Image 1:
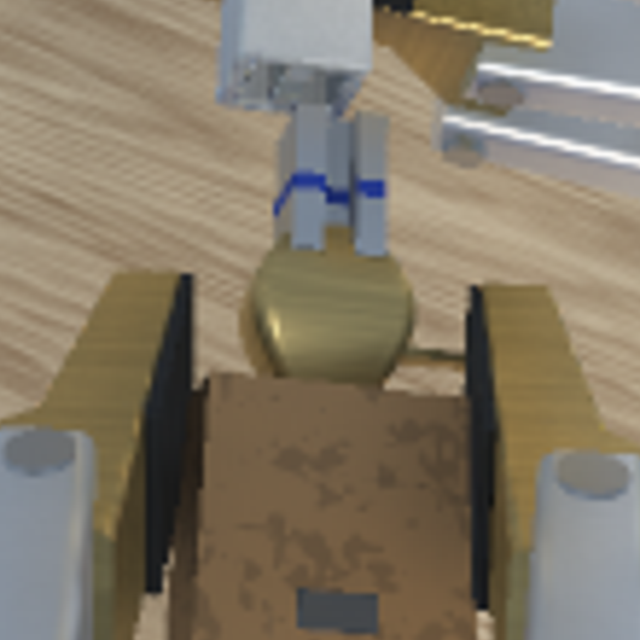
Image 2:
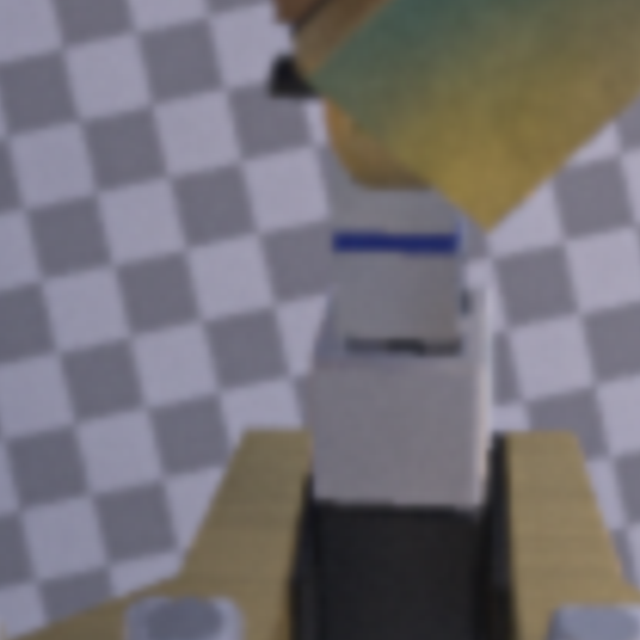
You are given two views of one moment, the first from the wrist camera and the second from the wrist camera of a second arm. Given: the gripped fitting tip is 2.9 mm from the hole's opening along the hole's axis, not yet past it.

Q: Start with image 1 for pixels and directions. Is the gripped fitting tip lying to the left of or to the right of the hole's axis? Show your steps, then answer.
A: Tip at (332, 124), hole at (291, 89)
Gap along the axis ≈ 2.9 mm
Pushed straight in, it lands at (333, 93)
Its miss has a component of 41.5 px to the right
Scale that way ≈ 11.79 px/mm
Offset = 41.5 / 11.79 = 3.5 mm
So: Right
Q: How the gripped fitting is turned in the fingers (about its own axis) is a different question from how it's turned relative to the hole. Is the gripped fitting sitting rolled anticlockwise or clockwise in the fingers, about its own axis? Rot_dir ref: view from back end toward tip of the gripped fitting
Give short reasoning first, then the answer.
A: Across its tip, its midline runs from (287, 119) to (376, 130)
Square in the fingers, that would run from (286, 123) to (377, 126)
So it's rolled about 15° clockwise
So: Clockwise
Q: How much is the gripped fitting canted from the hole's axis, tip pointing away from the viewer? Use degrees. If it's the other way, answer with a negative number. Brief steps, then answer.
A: If it were straight, the gripped fitting would be seen about 66° from end-on
It's seen about 66° from end-on
Its back end leans 66 - 66 = 0°
So: 0
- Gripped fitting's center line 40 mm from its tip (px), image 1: (316, 637)
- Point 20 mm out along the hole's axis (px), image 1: (281, 320)
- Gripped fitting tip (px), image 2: (402, 309)
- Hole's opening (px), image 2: (404, 321)
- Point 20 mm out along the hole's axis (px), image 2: (403, 43)
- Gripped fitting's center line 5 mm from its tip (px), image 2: (402, 240)
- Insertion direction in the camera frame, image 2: [-0.01, 0.94, 0.35]
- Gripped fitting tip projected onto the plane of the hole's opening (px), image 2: (402, 349)
